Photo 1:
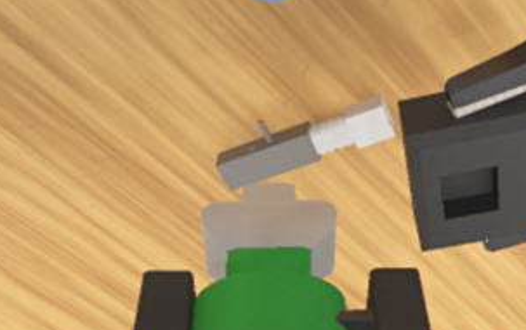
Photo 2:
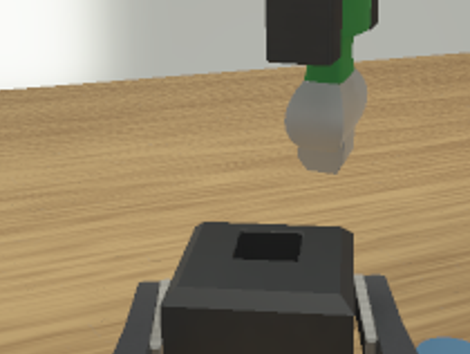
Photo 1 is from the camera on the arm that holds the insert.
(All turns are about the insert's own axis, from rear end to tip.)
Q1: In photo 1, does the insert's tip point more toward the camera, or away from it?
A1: Away
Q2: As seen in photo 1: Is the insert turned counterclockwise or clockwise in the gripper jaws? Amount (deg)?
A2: 0°
